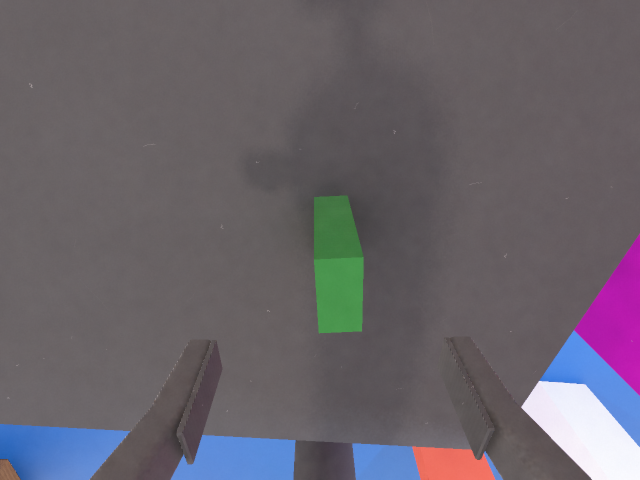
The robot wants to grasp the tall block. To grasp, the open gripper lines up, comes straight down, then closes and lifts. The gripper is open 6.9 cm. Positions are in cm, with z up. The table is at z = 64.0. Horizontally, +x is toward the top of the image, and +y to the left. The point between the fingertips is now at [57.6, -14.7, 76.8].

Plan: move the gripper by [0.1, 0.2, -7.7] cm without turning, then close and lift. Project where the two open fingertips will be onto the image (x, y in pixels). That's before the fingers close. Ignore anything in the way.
[255, 236] and [385, 235]

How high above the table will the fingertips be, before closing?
5.0 cm

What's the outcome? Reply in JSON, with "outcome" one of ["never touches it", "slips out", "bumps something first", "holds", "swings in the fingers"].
{"outcome": "holds"}
